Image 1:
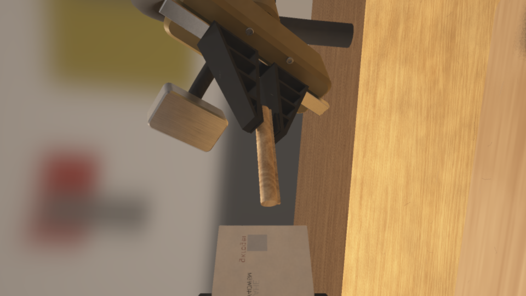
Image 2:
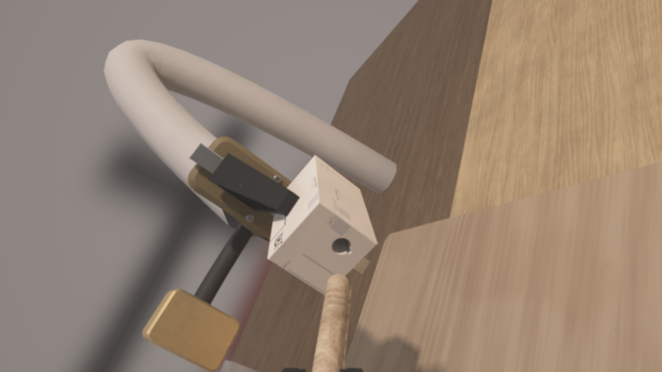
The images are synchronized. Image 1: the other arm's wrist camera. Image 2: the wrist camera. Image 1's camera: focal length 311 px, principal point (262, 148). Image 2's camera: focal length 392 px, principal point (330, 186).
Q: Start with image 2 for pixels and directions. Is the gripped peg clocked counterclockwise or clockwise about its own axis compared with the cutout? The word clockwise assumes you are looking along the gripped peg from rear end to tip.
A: counterclockwise

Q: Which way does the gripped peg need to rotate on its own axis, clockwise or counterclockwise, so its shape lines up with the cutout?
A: clockwise

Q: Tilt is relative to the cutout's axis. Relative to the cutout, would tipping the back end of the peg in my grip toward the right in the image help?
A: Yes

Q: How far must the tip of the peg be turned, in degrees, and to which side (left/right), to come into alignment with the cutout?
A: 11 degrees, left

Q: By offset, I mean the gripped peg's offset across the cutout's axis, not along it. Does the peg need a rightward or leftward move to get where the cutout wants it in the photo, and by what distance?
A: Rightward, 3.3 mm

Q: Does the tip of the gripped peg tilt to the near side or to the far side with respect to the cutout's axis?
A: near side

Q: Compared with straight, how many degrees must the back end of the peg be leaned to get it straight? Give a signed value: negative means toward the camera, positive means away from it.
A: -5°

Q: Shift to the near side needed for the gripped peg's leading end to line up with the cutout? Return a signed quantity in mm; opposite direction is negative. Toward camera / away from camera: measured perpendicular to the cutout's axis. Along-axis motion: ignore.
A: 0.9

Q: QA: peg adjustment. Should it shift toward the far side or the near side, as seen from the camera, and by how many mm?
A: Near side, 0.9 mm
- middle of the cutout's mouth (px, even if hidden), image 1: (273, 253)
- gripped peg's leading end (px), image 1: (269, 203)
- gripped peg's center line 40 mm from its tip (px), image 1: (263, 132)
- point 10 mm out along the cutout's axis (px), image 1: (273, 231)
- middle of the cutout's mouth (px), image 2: (341, 246)
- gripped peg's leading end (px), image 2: (338, 282)
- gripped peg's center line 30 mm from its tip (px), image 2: (328, 351)
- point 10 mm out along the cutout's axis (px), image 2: (343, 259)
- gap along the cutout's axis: 22.4 mm
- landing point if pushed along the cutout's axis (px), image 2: (333, 249)
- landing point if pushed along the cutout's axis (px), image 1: (270, 249)

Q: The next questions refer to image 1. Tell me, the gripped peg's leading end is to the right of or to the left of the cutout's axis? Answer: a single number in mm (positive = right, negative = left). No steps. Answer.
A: -1.5

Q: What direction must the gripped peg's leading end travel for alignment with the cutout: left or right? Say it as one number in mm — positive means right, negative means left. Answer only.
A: 1.5

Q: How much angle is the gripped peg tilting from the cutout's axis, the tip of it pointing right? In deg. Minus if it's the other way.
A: 3

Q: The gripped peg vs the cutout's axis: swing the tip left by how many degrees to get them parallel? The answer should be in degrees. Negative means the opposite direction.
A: 3
